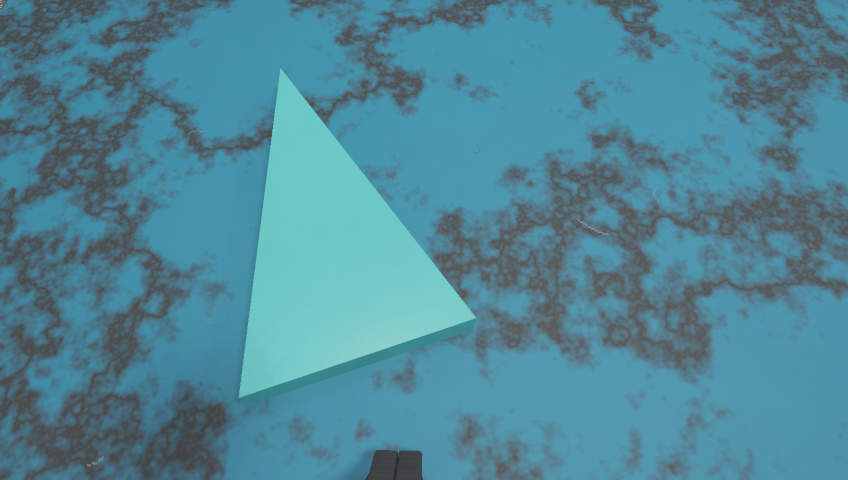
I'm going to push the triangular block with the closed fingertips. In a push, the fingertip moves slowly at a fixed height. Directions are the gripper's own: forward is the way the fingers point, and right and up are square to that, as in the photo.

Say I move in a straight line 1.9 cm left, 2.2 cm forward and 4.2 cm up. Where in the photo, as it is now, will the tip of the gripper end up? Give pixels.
[349, 306]

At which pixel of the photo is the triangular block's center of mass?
[332, 248]

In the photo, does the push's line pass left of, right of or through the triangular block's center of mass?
Through it

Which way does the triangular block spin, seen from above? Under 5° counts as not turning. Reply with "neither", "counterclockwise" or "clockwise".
neither

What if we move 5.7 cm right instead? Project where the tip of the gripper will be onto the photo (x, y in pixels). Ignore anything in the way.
[593, 465]

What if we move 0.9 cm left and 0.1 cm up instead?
[366, 457]

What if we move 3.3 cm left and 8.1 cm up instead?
[285, 186]
